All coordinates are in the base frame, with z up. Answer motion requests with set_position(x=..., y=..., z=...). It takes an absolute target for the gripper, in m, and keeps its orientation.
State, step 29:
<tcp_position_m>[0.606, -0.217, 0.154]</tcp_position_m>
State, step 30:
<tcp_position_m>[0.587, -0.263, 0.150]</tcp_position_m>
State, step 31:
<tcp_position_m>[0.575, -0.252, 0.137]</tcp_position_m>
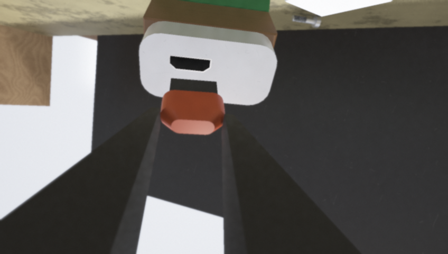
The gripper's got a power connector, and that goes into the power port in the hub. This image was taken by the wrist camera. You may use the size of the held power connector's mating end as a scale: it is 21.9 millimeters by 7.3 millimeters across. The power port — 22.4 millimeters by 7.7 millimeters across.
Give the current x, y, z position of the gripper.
[0.575, -0.252, 0.137]
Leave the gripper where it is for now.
set_position(x=0.575, y=-0.252, z=0.137)
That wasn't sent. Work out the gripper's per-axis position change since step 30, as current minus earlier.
[-0.012, 0.011, -0.013]
